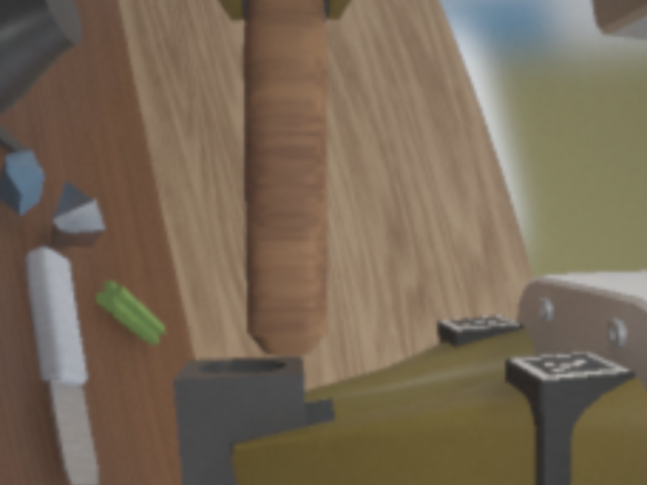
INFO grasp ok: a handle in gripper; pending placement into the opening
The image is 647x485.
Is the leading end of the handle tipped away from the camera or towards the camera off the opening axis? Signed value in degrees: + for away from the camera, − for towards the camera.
1.8

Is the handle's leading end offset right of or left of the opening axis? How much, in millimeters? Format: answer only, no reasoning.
8.9 mm right

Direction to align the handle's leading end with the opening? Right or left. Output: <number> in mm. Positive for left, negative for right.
8.9

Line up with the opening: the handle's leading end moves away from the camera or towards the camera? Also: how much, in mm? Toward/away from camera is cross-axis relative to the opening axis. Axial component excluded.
Can't tell exactly from this view: somewhere between 15.0 mm towards and 2.0 mm towards. A closer look or another angle would help.

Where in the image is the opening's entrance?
(242, 366)

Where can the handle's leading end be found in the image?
(287, 351)

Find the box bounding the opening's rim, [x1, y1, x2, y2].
[198, 360, 285, 373]

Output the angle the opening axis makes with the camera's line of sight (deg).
79.0

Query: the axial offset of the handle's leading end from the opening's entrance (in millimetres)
1.8

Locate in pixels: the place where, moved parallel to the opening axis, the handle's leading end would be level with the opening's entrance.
(287, 360)

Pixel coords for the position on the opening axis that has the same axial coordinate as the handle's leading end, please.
(241, 357)
